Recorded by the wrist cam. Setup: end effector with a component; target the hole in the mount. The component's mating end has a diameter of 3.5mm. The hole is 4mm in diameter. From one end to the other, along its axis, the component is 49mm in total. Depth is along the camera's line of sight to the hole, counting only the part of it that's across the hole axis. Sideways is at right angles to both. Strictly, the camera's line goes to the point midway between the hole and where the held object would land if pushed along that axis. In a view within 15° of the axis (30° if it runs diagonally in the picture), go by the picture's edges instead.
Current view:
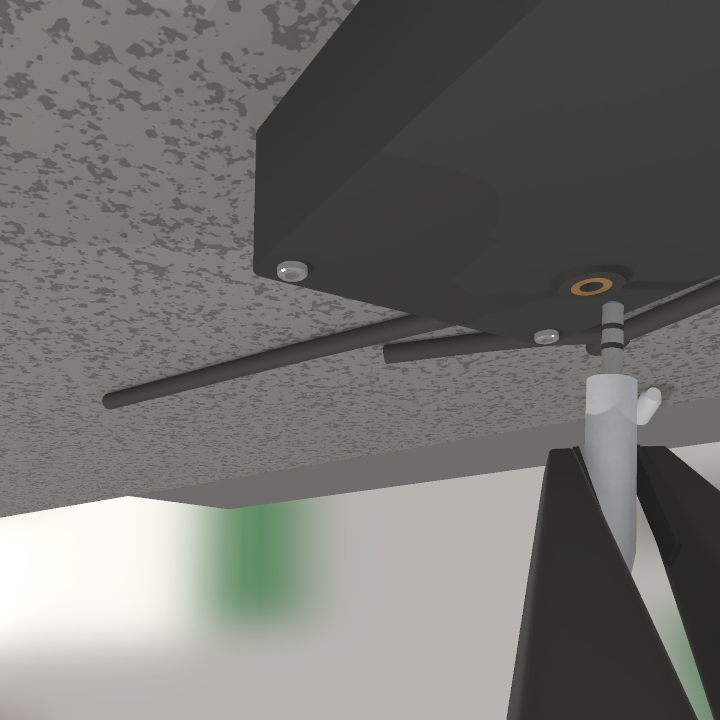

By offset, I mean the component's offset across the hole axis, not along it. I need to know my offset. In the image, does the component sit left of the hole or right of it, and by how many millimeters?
Right of it, 3.1 mm
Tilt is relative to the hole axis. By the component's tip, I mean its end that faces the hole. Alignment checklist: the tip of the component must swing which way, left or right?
left
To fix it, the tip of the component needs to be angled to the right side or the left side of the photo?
It needs to be angled to the left side.
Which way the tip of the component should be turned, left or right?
It should be turned to the left.
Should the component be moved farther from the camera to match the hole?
No
